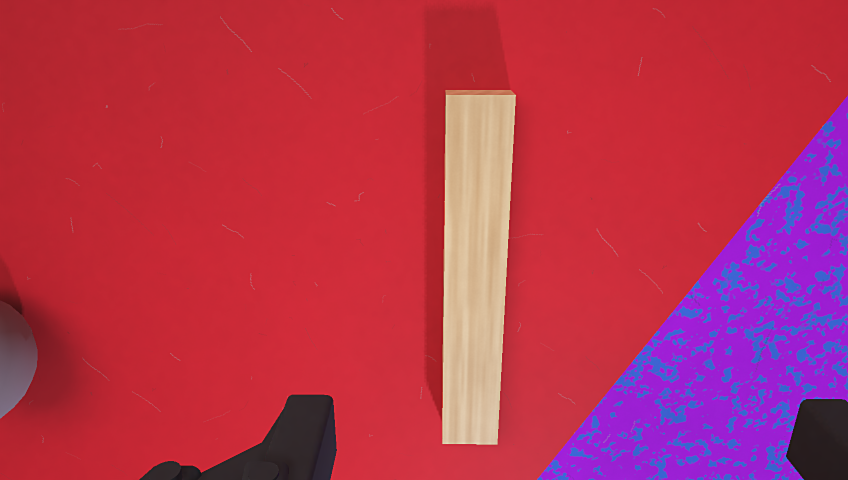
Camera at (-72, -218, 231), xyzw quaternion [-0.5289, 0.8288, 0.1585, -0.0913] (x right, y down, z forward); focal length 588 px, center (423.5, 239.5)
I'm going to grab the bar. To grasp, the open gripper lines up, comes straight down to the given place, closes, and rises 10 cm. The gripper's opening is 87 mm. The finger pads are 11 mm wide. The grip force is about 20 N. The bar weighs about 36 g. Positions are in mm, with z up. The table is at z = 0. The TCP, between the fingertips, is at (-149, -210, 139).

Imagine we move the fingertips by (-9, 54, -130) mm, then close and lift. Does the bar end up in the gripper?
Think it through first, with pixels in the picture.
Open fingertips: (280, 282) and (488, 283)
Their height above the table: 9 mm
Way in: a finger hits the bar at (493, 275).
Answer: No

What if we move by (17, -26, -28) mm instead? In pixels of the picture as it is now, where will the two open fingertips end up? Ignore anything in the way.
(423, 245) and (822, 246)

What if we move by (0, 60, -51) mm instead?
(180, 379) and (479, 382)
